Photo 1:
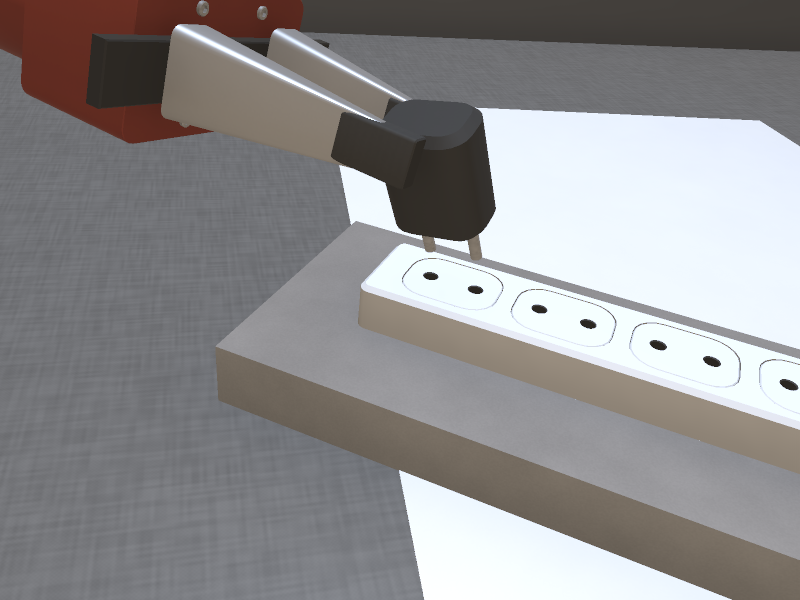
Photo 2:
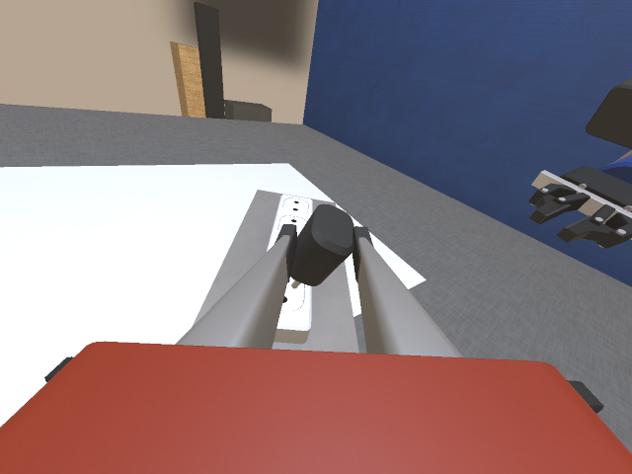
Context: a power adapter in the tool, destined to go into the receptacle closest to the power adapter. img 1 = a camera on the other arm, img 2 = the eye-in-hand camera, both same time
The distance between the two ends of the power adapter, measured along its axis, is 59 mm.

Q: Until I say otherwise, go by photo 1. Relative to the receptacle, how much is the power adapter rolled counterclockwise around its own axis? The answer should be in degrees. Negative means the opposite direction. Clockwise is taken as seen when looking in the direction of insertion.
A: -4
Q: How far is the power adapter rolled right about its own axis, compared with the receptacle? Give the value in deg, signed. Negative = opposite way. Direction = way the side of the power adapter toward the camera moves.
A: -4
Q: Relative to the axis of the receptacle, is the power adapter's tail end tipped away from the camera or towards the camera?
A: towards
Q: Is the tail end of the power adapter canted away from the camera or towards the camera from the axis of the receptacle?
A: towards
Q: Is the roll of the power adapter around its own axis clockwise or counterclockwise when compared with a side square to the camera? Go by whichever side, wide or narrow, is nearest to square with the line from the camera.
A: clockwise
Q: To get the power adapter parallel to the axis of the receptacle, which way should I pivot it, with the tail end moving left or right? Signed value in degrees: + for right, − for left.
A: +15
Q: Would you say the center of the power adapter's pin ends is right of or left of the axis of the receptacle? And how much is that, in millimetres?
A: left, 1.6 mm
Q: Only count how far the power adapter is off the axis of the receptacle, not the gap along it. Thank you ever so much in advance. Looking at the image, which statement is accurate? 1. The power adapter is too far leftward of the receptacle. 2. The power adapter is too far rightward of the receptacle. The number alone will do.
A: 1
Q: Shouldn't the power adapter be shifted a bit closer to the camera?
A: No
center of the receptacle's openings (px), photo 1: [452, 282]
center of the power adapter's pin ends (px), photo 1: [453, 253]
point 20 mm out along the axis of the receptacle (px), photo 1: [460, 238]
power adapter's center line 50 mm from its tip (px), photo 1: [430, 140]
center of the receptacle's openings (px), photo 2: [284, 289]
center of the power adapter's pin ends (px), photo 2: [296, 275]
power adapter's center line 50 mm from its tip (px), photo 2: [329, 234]
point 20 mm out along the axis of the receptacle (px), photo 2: [287, 271]
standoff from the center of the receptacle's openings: 16.9 mm
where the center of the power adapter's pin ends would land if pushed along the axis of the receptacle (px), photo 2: [293, 290]
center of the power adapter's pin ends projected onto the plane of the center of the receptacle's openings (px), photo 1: [447, 291]
